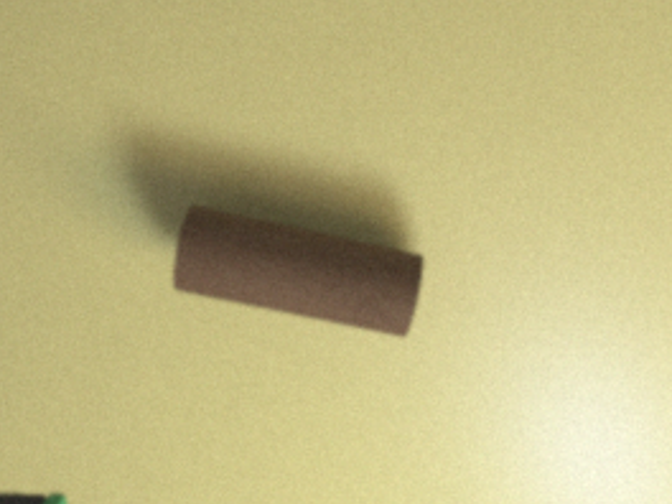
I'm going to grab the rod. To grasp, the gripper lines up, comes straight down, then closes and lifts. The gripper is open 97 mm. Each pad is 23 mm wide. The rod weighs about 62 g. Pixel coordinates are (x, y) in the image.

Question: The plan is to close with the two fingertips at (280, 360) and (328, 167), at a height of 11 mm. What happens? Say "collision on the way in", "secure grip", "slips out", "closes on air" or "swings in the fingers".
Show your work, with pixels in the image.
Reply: Way in: clear.
The fingers overlap it by 26 mm from their tips.
Width at the pads: 36 mm
Once gripped, the pads press on it head-on.
Weight: about 62 g
Center of mass: (300, 272), 1 mm horizontally from the middle of where it's gripped
The pads can hold that.
Answer: secure grip
